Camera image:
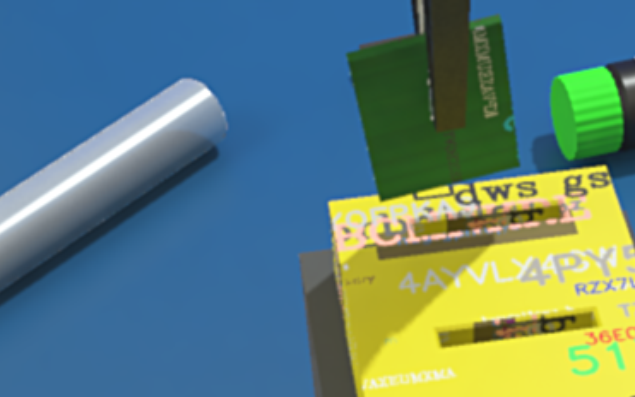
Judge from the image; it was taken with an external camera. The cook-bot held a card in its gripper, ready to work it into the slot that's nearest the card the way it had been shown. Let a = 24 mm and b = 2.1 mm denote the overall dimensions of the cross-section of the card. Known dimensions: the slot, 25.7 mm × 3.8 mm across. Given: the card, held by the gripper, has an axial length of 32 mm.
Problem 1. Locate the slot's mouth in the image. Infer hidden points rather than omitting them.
[488, 218]
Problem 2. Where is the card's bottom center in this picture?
[448, 181]
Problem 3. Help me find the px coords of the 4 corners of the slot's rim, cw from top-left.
[412, 220], [560, 201], [564, 215], [415, 235]
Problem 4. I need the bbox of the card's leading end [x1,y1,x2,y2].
[377, 158, 520, 203]
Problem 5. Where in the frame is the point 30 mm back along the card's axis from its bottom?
[425, 46]
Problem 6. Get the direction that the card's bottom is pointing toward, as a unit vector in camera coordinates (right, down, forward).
[0.15, 0.52, 0.84]
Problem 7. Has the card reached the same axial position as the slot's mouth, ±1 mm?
no
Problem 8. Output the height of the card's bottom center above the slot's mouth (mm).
9.4 mm
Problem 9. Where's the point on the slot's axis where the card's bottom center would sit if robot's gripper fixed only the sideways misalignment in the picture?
[488, 175]
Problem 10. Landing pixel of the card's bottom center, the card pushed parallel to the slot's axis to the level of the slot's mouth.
[449, 224]
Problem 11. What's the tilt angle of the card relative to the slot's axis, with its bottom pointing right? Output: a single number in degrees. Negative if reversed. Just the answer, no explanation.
6
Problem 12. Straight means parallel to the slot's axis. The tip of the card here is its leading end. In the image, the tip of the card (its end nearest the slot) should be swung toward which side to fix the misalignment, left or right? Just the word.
left
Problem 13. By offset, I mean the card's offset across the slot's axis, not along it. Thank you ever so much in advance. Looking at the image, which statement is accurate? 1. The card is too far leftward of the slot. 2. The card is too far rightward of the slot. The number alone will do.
1
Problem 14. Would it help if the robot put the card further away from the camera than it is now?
Yes
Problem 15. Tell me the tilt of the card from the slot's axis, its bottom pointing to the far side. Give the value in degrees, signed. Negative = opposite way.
8
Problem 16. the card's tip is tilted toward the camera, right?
no
